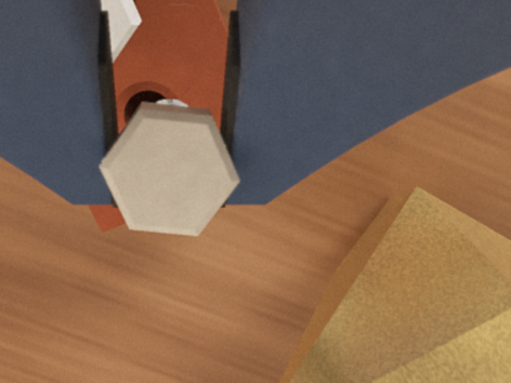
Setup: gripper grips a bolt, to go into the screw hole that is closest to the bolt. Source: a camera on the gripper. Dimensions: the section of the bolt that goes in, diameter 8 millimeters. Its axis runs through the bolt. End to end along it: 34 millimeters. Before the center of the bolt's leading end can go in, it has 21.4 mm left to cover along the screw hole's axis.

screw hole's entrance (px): [147, 117]
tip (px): [169, 127]
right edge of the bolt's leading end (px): [196, 127]
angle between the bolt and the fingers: 45.7°
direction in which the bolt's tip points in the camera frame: [0.00, -0.33, 0.94]
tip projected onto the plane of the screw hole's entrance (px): [174, 99]

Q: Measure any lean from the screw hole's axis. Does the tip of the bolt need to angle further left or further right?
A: Further right

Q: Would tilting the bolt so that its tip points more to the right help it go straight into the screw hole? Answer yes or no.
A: yes

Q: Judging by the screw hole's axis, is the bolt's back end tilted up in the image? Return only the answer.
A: yes

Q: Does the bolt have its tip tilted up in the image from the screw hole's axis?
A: no

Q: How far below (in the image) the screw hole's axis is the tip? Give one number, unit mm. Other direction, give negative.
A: -3.0

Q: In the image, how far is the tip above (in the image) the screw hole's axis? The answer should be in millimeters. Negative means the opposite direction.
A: +3.0
